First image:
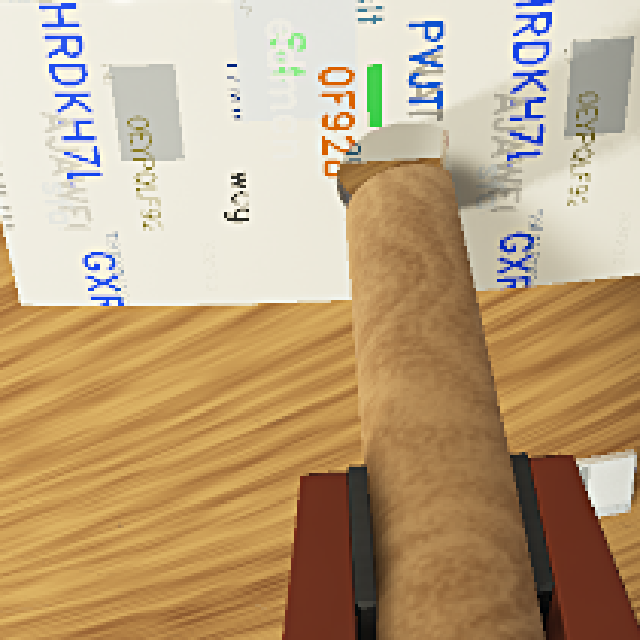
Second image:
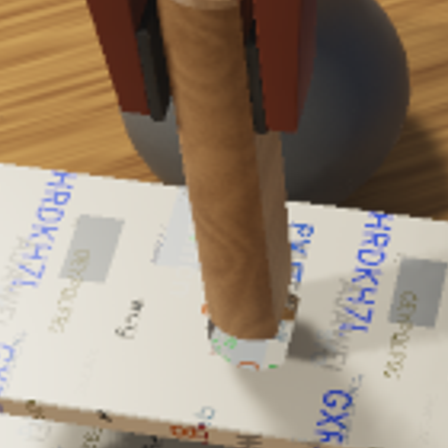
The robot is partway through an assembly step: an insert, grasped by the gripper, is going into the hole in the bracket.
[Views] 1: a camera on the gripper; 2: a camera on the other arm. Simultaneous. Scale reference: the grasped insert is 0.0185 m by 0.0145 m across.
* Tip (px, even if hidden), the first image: (410, 212)
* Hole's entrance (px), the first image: (404, 178)
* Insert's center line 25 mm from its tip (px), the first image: (429, 337)
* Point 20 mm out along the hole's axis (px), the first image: (419, 269)
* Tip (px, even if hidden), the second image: (257, 304)
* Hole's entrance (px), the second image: (260, 326)
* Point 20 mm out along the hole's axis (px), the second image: (251, 254)
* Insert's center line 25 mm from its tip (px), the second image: (245, 208)
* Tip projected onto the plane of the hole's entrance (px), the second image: (260, 329)
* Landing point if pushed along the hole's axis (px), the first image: (405, 182)

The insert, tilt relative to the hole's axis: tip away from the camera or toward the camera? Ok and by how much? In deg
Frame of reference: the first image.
0.2° away
